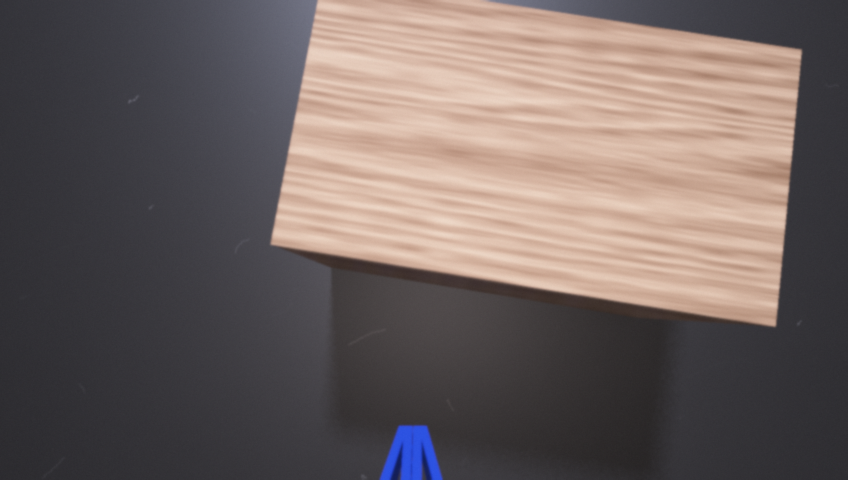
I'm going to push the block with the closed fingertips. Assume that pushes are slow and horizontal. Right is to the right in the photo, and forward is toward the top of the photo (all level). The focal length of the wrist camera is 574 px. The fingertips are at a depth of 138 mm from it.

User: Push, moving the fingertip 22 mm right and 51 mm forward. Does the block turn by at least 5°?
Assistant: No
